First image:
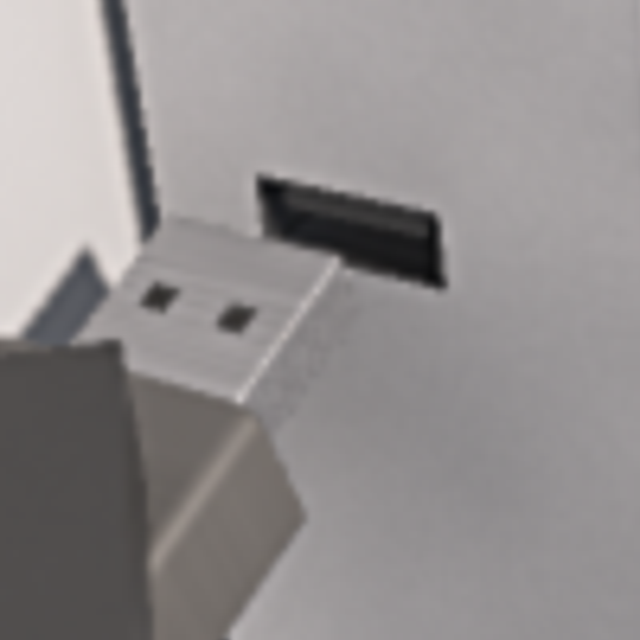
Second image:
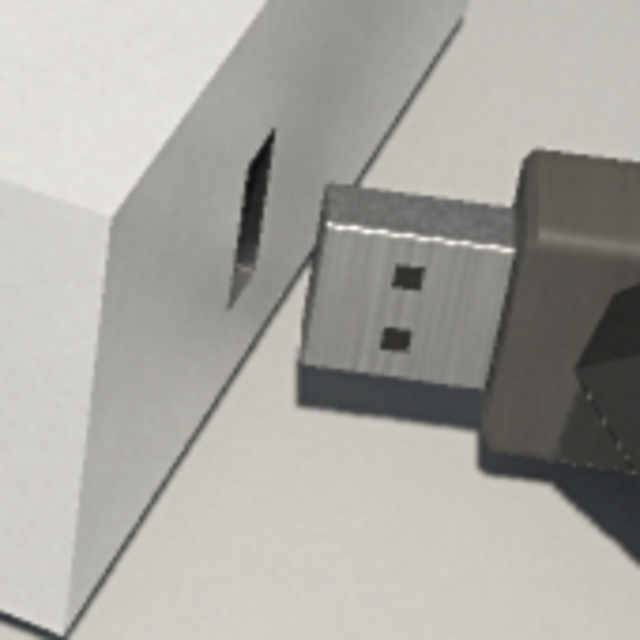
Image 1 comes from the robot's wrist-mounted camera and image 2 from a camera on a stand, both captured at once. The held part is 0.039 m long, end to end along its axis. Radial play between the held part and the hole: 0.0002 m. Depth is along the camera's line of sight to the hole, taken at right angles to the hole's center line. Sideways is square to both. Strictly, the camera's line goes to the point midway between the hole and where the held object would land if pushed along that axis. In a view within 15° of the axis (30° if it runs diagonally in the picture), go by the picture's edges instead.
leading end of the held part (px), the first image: (264,259)
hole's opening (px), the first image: (349,231)
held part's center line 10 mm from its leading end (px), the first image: (169,393)
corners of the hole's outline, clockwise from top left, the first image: (253,172), (439,213), (447,292), (264,248)
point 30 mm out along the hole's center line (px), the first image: (9,507)
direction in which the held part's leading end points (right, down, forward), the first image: [0.55, -0.74, 0.38]
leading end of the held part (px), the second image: (312,273)
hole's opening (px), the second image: (251,219)
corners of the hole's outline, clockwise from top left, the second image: (276,123), (255,271), (226,314), (247,166)
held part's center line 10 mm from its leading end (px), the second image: (470,295)
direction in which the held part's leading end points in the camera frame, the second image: [-0.98, -0.12, 0.16]
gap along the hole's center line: 4 mm
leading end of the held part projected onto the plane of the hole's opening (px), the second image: (247,250)
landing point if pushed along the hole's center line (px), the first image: (311,222)
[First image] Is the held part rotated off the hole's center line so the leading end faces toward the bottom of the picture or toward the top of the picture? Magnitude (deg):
14° up
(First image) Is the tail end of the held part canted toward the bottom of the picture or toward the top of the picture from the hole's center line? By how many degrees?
14° down
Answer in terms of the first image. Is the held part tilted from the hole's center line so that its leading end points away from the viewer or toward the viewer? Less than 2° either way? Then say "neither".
toward
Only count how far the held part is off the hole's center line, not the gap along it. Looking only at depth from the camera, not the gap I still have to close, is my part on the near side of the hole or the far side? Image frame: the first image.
It's on the far side.
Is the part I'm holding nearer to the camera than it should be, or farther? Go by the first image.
It's farther than it should be.
